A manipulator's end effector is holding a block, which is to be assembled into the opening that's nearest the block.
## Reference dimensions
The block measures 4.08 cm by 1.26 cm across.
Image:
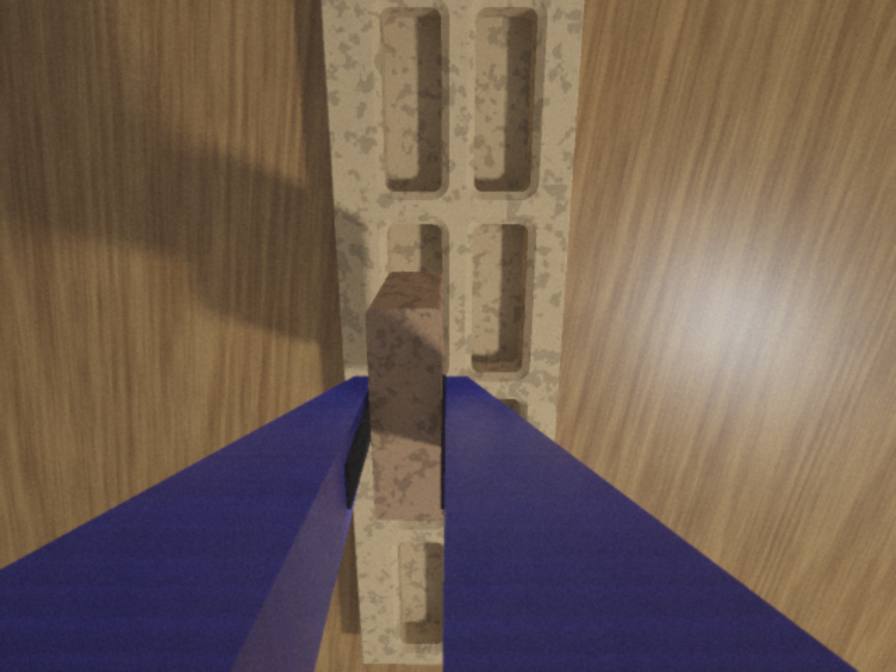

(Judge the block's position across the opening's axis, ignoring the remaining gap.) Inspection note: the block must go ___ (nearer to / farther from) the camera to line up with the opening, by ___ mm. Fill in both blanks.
Nearer to, 5.9 mm

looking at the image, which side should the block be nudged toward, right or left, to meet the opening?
left
